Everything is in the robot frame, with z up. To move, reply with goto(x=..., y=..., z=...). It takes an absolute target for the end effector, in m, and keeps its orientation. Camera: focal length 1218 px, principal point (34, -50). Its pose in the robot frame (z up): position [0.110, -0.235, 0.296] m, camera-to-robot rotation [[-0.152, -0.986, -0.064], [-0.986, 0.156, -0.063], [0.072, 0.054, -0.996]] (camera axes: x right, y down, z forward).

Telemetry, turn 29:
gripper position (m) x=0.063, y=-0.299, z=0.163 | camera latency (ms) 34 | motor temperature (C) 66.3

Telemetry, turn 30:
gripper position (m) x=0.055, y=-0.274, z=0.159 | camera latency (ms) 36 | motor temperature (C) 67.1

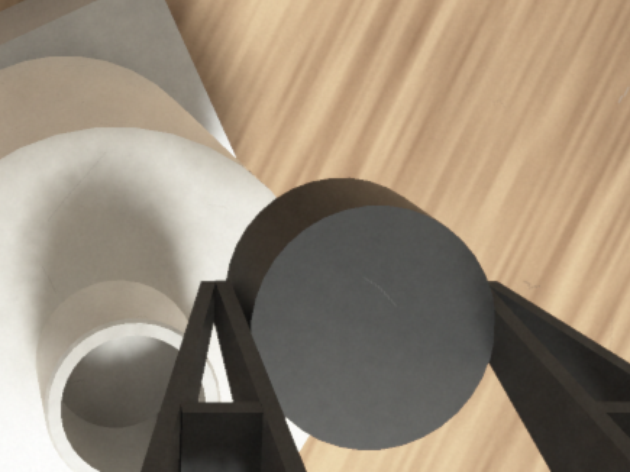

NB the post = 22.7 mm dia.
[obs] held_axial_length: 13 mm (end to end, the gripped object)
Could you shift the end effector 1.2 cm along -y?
goto(x=0.055, y=-0.286, z=0.159)
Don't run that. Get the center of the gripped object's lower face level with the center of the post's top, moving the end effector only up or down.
goto(x=0.055, y=-0.274, z=0.149)
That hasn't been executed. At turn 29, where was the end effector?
x=0.063, y=-0.299, z=0.163
